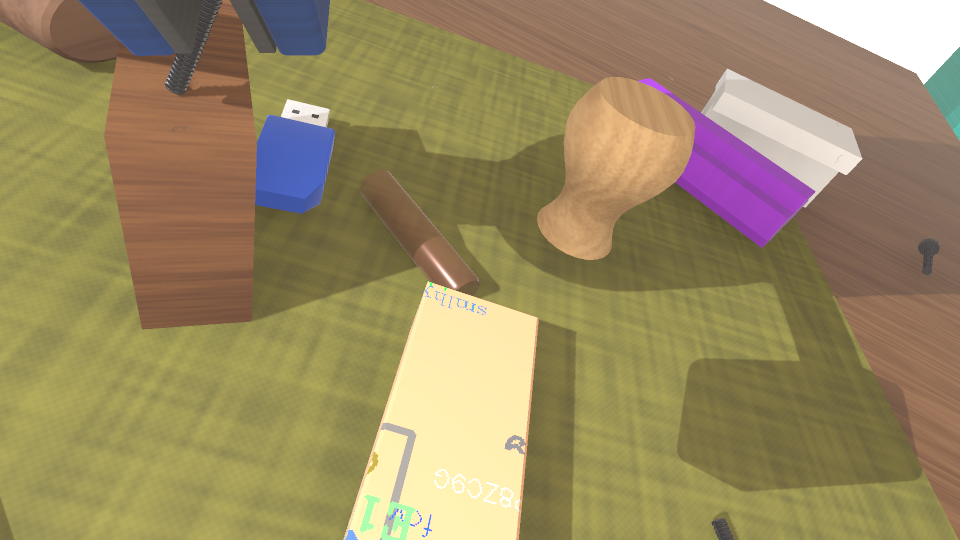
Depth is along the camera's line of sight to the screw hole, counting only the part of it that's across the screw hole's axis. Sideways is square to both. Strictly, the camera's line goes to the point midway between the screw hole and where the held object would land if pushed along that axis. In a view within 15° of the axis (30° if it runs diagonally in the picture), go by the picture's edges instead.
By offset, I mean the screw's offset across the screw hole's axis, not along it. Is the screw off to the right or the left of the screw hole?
It's off to the left.
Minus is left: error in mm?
-1 mm
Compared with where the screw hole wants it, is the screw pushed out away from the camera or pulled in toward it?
Pulled in
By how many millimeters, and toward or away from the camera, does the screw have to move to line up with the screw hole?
3 mm away from the camera.
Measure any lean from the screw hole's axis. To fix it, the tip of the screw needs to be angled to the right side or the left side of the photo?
It needs to be angled to the right side.
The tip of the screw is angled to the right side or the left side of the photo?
It is angled to the left side.
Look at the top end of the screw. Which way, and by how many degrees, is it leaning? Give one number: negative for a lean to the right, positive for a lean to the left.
-19°
